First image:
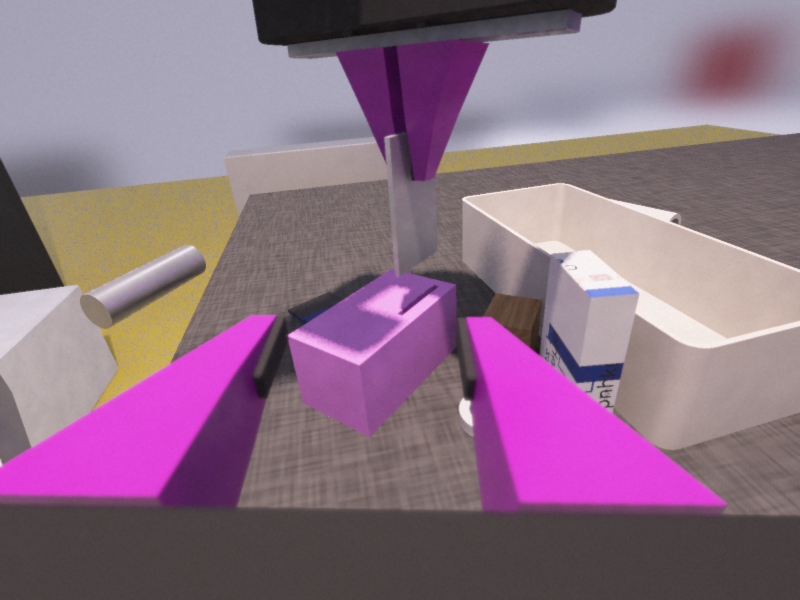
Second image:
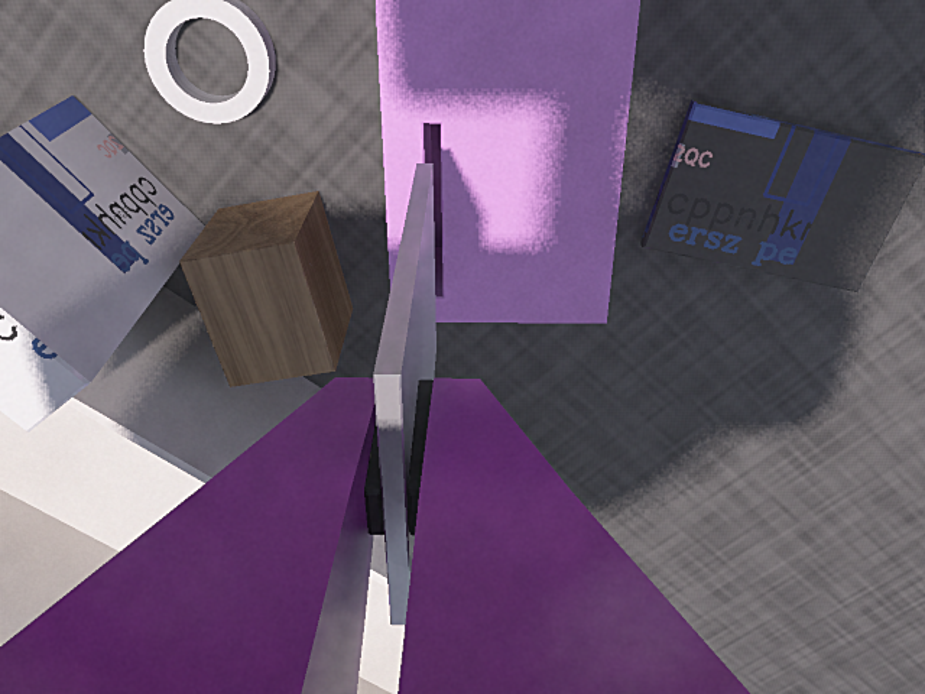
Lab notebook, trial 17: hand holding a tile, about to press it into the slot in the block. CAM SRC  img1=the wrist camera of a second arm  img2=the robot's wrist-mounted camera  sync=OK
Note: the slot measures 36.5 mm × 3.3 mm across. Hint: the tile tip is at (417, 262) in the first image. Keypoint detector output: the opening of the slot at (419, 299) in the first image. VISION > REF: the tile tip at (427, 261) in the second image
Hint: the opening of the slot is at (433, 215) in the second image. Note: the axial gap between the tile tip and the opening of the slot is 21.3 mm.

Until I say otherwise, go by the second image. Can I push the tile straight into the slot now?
Yes. It's lined up and straight, so push it straight in.
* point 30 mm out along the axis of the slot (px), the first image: (416, 247)
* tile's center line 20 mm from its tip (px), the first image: (415, 225)
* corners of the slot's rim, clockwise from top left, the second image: (423, 123), (440, 123), (443, 296), (427, 296)
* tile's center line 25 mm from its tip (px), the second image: (418, 332)
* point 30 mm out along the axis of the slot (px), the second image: (425, 282)
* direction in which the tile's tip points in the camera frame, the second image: [0.02, -0.52, 0.86]
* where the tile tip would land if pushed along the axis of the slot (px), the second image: (433, 216)
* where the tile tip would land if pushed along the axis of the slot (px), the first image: (419, 299)
